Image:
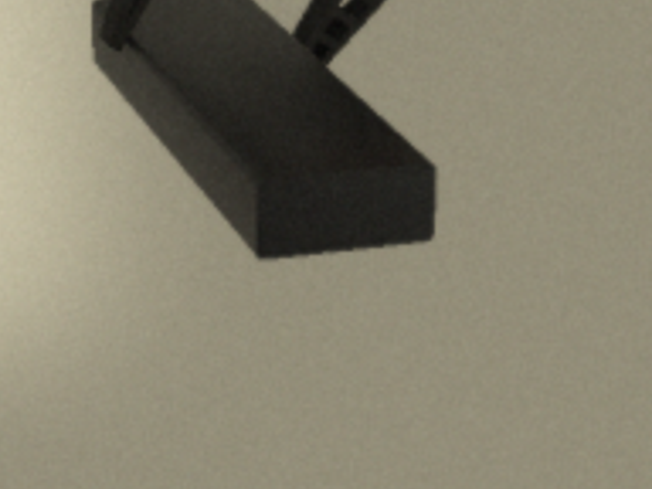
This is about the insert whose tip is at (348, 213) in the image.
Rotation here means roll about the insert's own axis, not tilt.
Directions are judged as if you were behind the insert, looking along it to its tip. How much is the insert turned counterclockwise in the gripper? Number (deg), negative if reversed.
-32
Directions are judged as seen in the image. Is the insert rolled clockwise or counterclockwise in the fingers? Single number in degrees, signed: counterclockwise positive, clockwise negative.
32
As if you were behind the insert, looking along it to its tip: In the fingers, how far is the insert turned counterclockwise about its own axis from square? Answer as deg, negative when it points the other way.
-32
